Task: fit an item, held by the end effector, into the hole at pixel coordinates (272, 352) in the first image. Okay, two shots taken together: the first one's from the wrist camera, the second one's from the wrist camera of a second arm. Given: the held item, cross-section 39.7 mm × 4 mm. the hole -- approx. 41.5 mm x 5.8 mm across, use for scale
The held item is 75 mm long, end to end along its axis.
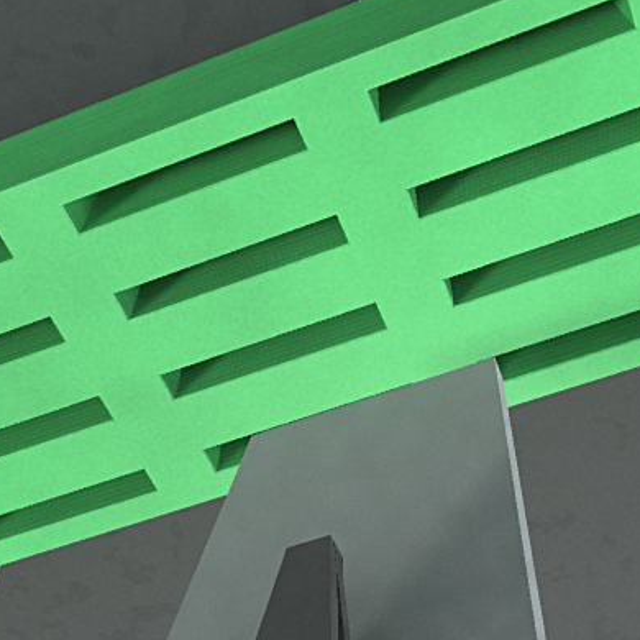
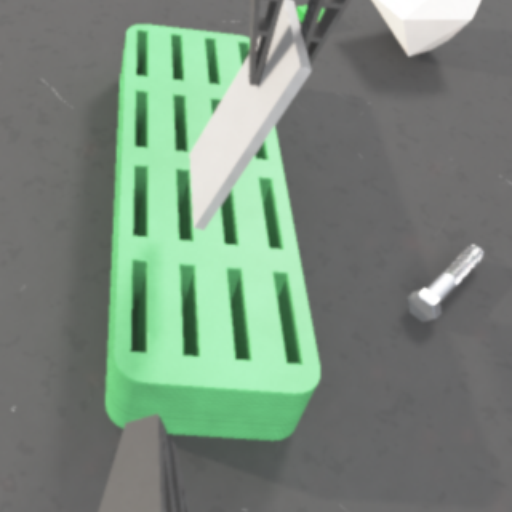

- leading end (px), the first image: (375, 408)
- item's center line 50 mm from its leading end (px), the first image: (348, 588)
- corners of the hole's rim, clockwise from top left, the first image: (160, 375), (375, 303), (387, 329), (174, 400)
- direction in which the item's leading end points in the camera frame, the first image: [0.09, -0.24, 0.97]
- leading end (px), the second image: (196, 190)
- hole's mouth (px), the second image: (184, 203)
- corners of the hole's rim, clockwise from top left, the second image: (176, 169), (189, 170), (193, 240), (179, 239)
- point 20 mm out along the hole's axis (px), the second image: (192, 167)
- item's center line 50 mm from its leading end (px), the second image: (258, 91)
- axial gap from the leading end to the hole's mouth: 25.1 mm
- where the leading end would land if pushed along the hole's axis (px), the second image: (185, 236)
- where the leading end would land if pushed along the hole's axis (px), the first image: (371, 321)
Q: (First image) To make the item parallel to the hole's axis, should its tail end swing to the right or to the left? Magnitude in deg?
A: right, 5°
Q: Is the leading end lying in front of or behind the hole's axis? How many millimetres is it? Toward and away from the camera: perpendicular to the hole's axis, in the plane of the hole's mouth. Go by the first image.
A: in front, 7.3 mm
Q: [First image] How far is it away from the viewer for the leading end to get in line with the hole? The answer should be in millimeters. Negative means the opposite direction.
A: 7.3
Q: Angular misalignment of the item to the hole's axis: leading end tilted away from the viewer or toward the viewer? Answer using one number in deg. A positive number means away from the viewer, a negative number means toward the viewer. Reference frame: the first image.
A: 14
